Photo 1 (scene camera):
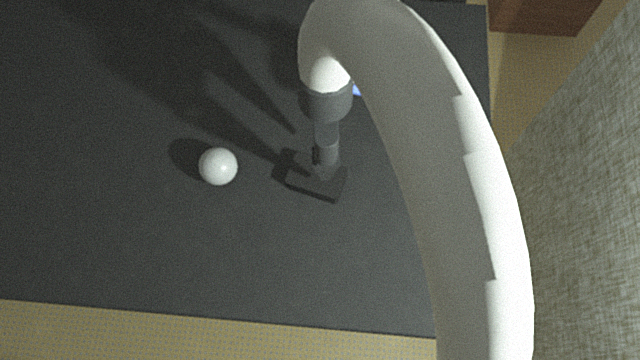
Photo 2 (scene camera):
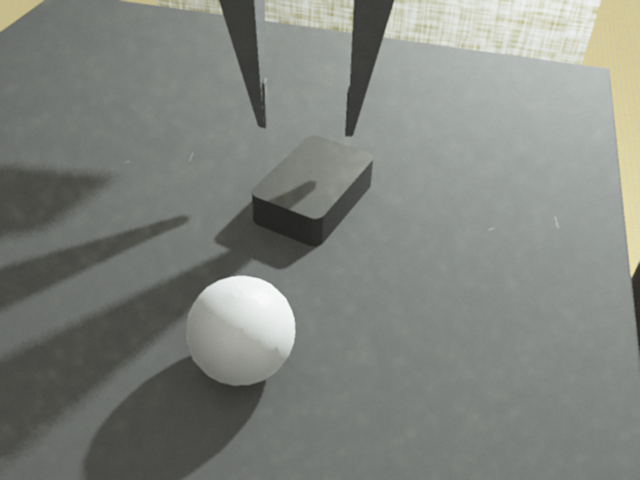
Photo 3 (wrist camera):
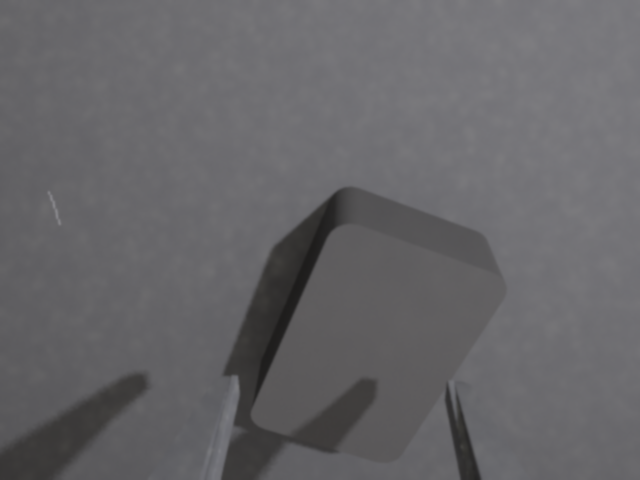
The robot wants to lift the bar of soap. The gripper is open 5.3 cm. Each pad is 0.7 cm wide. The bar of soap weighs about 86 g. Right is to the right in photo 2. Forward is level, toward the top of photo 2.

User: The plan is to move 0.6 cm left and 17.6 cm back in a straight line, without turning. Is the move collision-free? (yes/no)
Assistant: no
